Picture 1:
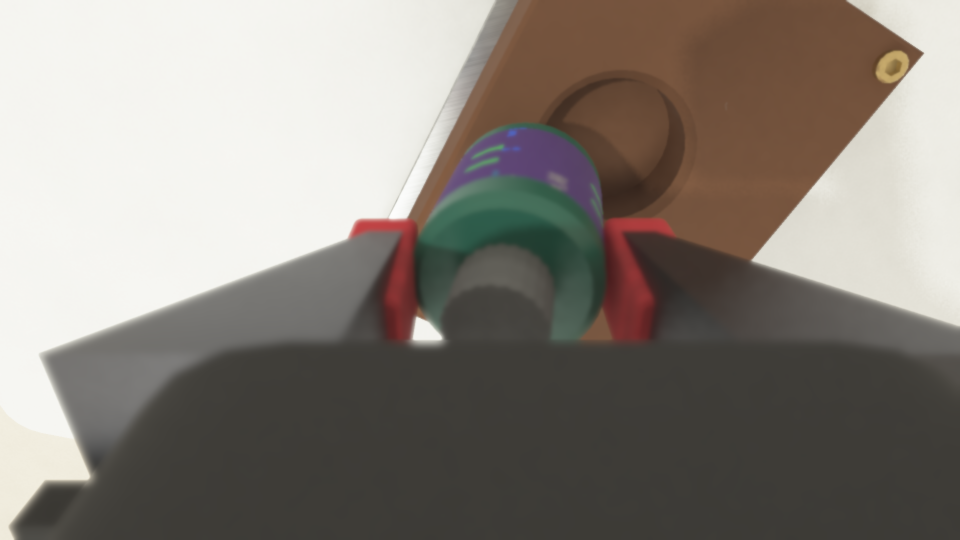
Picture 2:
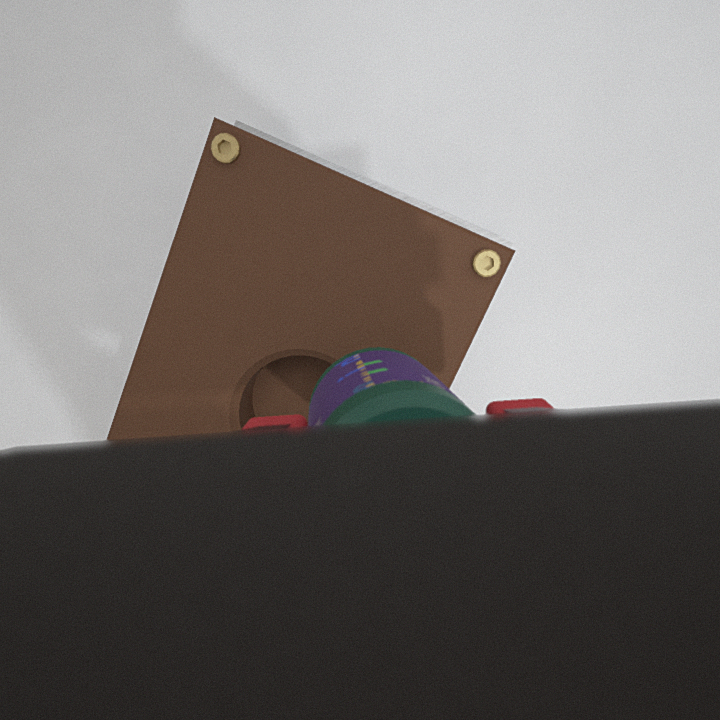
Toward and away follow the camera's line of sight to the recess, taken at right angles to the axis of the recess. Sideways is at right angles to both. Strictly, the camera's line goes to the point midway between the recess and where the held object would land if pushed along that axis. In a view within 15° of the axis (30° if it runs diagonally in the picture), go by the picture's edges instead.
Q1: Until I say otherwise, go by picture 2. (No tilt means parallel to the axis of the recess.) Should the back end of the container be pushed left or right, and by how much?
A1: Left, 8°
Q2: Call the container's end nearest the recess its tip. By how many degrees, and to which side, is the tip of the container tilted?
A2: 8° to the left
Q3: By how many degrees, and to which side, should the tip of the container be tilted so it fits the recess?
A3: 8° to the right
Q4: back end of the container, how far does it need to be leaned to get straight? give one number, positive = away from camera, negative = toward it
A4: +3°
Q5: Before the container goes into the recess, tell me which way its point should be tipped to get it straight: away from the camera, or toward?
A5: Toward
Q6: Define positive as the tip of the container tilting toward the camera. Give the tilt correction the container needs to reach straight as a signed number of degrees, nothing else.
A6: 3
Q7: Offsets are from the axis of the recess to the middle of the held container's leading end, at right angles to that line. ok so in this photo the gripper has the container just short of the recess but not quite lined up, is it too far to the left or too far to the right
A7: too far to the right
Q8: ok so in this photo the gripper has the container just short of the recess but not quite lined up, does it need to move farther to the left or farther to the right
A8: farther to the left
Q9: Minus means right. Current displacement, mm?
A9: -16.7 mm
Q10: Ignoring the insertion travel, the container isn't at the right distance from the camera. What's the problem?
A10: It's too close to the camera.
